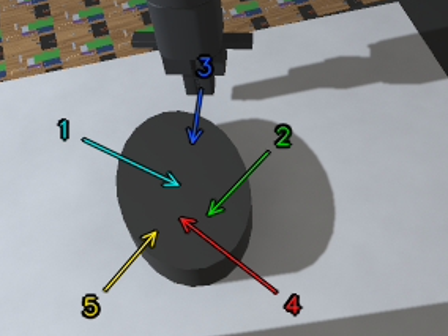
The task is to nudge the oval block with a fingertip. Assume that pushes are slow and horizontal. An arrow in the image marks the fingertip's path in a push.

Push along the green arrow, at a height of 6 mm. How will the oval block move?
It slides, and turns clockwise by about 30° (seen from above).
